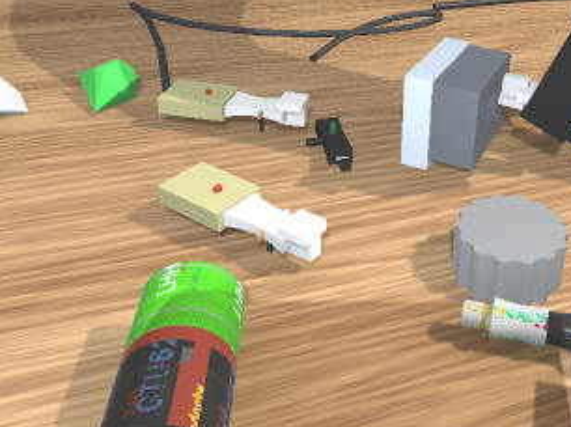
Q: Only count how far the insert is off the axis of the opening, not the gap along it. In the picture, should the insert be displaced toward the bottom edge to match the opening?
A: Yes
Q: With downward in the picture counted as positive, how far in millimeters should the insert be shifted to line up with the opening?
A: +9.3 mm
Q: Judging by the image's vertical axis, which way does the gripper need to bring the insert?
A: Down
